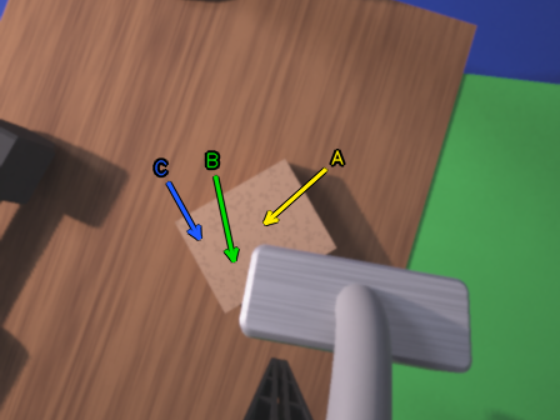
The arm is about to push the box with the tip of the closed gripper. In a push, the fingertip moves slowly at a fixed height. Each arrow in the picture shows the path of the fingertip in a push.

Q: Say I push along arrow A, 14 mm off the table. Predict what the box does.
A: It slides along with almost no turn.
